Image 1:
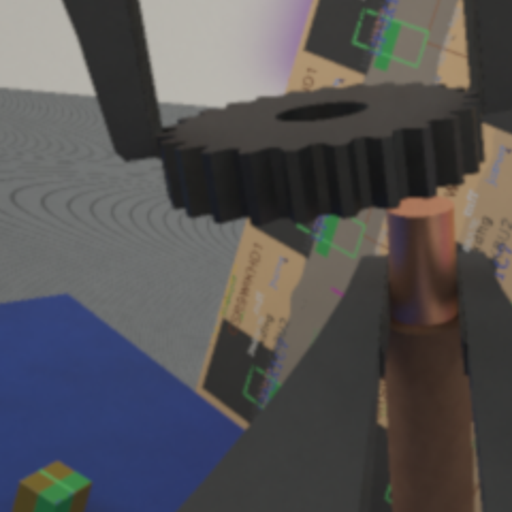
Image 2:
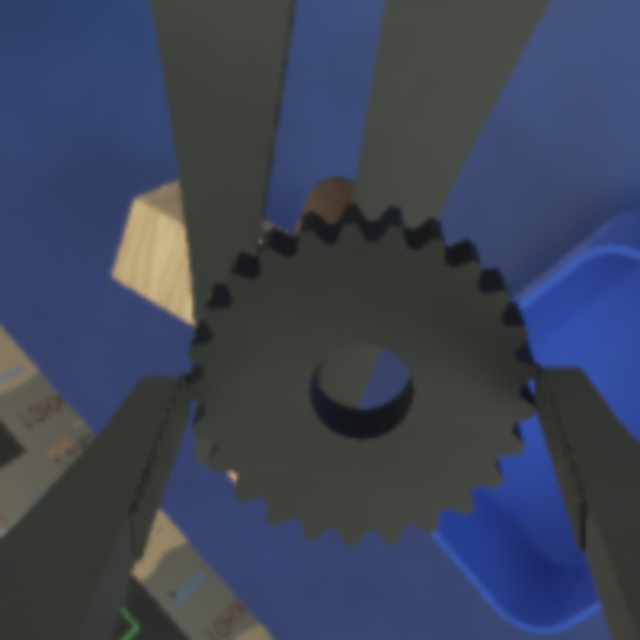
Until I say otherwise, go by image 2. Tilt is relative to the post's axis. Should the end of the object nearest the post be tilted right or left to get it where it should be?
right
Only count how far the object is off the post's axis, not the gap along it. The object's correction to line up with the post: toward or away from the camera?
Away
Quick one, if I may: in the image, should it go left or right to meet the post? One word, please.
left
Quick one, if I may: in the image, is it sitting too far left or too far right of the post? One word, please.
right
